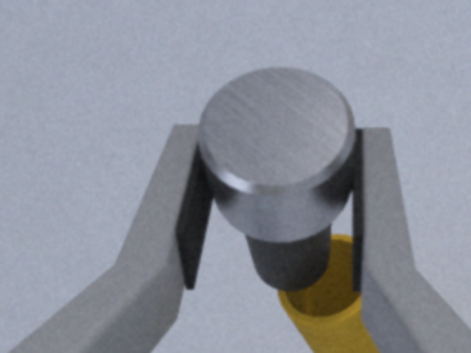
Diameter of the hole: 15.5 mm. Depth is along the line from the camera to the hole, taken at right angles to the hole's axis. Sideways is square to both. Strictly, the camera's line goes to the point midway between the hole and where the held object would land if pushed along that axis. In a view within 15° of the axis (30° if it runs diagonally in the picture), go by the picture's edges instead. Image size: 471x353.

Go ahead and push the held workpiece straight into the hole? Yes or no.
No. Tilt the held workpiece's tail end 10 deg to the left and 15 deg further from the camera, pivoting on its leading end. Shift the held workpiece 3.3 mm to the right and 6.2 mm nearer to the camera. Then push it straight in.
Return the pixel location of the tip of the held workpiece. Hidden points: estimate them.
[291, 255]
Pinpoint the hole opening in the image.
[326, 276]
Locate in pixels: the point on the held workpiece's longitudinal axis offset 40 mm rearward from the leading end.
[277, 128]
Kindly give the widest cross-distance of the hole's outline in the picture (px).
89 px
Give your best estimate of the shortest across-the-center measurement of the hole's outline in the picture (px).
72 px
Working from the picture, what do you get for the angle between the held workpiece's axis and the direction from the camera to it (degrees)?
25 deg
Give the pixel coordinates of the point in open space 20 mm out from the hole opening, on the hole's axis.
[289, 211]
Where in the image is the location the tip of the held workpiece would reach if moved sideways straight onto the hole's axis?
[322, 270]
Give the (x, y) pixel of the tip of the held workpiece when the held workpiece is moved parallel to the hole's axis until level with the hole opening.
[295, 261]
